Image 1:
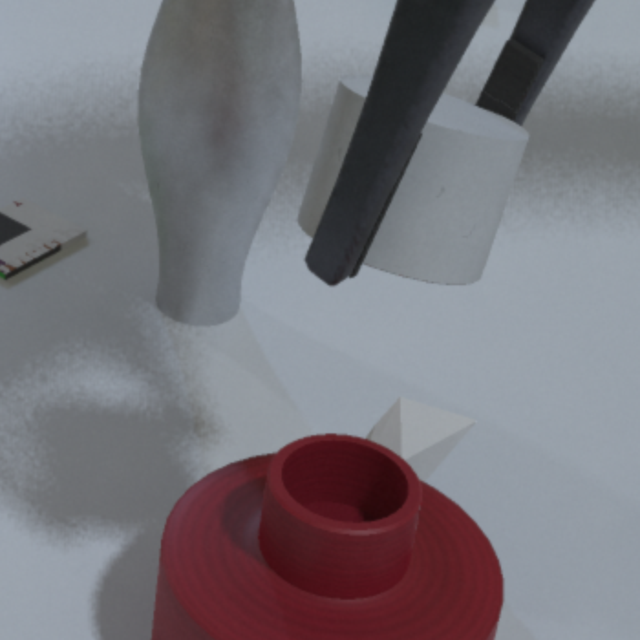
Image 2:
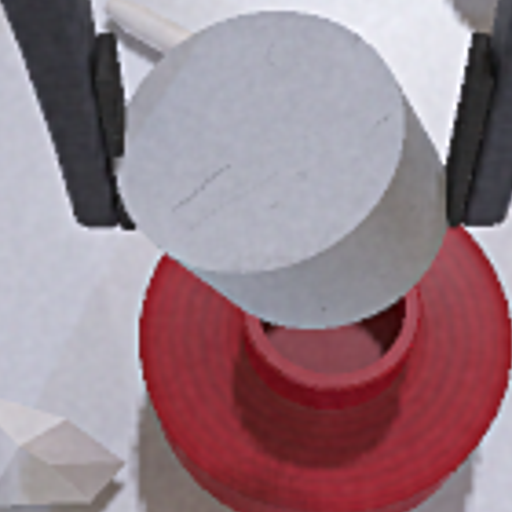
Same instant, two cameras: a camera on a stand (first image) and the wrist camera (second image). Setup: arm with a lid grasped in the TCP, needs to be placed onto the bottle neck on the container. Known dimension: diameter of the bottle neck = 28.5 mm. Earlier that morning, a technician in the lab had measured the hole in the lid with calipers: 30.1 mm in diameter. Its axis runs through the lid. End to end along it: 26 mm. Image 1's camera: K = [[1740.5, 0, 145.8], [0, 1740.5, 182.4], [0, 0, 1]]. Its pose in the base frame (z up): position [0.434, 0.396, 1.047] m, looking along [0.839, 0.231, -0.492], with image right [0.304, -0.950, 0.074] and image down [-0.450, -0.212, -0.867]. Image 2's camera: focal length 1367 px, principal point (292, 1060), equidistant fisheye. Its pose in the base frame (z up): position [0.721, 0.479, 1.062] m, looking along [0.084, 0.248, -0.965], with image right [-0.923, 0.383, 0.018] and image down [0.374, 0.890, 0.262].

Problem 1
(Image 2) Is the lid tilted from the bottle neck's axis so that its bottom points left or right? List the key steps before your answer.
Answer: Bottom at (320, 209)
20 mm back along its center line: (270, 154)
If it were straight, that would be at (327, 150)
The difference has a component of 56.0 px left
At about 9.1 px/mm, that's 56.0 / 9.1 = 6.2 mm
Its tail end leans asin(6.2 / 20) = 18° that way, so its bottom points right
Answer: Right
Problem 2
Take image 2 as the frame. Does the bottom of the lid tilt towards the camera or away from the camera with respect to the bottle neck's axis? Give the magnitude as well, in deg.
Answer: Away, 3°
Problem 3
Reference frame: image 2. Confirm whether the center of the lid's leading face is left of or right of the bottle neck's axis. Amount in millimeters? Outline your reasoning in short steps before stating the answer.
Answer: Bottom at (320, 209), bottle neck at (332, 305)
Gap along the axis ≈ 48.0 mm
Pushed straight on, it lands at (309, 311)
Its miss has a component of 21.8 px left
Scale that way ≈ 6.37 px/mm
Offset = 21.8 / 6.37 = 3.4 mm
Answer: Left, 3.4 mm
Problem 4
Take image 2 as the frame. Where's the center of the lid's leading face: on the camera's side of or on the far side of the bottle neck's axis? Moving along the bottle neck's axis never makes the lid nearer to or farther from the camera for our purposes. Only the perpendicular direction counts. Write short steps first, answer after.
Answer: Image 2: bottom at (320, 209), bottle neck at (332, 305)
Image 1: bottom at (388, 247), bottle neck at (345, 480)
Let g be the gap along the axis, d the offset away from image 2's camera, and s the offset to the right in image 2
s ≈ -3.4 mm
In image 2 it looks 12.3 mm out along the axis: 0.29 g + 0.96 d + 0.03 s = 12.3
In image 1 it looks 39.9 mm out along the axis: 0.79 g - 0.37 d - 0.5 s = 39.9
Solving: g = 47.7 mm, d = -1.5 mm
Answer: Camera's side
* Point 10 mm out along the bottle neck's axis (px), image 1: (352, 436)
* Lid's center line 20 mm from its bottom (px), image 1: (424, 137)
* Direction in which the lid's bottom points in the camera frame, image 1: [-0.26, 0.93, 0.25]
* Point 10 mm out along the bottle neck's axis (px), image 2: (335, 287)
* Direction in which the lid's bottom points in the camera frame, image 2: [0.29, -0.26, 0.92]
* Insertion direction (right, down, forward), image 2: [-0.02, -0.26, 0.97]
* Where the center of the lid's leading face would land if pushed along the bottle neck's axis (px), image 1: (351, 468)
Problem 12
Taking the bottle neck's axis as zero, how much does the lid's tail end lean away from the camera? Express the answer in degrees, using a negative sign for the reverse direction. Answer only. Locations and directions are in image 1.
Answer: 16
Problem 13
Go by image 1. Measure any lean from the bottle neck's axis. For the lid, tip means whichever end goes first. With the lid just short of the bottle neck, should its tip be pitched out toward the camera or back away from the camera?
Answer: Back away from the camera
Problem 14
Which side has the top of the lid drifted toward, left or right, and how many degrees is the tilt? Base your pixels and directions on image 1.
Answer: Right, 8°
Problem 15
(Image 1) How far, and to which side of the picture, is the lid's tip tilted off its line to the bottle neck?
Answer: 8° to the left
